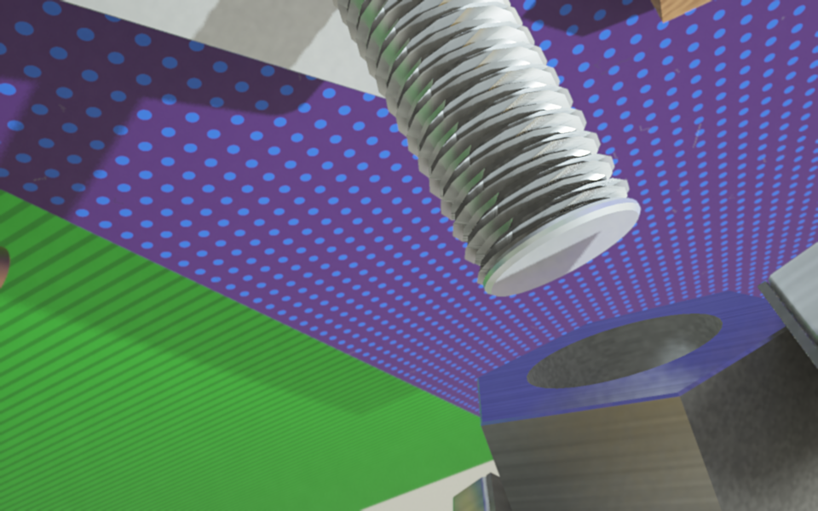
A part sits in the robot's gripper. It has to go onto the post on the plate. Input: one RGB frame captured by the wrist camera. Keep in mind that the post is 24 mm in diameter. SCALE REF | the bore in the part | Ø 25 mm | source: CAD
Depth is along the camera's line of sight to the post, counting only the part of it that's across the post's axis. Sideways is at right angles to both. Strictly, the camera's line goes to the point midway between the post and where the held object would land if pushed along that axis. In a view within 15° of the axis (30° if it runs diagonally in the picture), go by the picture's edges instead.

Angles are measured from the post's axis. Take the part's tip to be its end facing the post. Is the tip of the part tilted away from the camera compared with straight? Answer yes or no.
no

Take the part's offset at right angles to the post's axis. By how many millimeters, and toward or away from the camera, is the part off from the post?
1 mm away from the camera.

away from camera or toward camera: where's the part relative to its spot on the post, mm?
away from camera, 1 mm

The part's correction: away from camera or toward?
Toward the camera.

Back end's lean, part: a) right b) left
b

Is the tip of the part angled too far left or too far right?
Too far right
